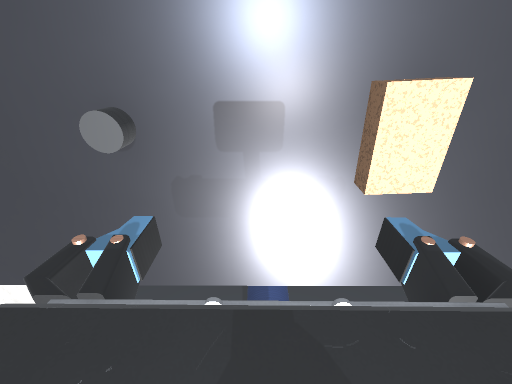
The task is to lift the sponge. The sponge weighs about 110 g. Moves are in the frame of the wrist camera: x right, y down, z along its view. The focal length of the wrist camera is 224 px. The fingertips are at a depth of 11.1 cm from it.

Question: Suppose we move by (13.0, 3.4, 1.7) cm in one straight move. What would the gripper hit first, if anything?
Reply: Nothing

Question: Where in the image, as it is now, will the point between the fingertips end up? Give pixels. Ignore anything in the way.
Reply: (495, 287)
